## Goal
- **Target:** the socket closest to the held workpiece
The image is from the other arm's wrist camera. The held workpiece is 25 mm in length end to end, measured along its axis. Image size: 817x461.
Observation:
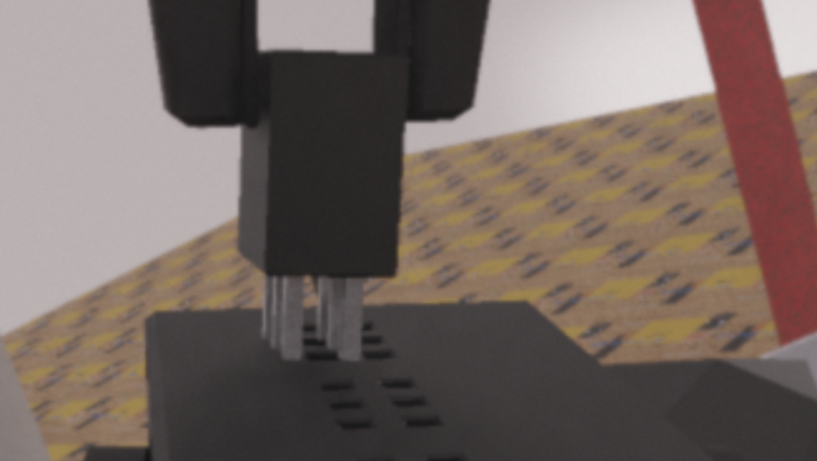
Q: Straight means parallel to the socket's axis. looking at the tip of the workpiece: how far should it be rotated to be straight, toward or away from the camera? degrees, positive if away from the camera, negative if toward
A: +5.2°
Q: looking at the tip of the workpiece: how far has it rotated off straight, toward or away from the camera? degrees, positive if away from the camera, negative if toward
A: -5.2°
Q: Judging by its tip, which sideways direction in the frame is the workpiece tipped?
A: Left
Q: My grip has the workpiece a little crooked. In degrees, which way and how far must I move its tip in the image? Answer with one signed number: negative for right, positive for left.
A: -2.2°
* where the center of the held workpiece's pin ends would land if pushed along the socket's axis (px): (309, 356)
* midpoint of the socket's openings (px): (342, 340)
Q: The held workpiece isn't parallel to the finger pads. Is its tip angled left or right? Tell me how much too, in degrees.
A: left, 3.2°
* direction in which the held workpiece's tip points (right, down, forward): [-0.03, 0.98, 0.21]
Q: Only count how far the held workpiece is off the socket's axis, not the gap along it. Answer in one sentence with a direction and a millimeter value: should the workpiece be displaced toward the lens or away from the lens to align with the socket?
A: It should be displaced 5.4 mm away from the lens.
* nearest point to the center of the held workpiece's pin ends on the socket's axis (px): (342, 332)
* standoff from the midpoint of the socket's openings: 0.8 mm
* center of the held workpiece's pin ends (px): (309, 347)
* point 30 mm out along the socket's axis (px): (346, 3)
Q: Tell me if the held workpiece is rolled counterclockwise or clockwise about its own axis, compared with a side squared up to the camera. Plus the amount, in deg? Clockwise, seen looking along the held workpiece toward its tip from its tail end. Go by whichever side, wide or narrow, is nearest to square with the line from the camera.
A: counterclockwise, 11.1°
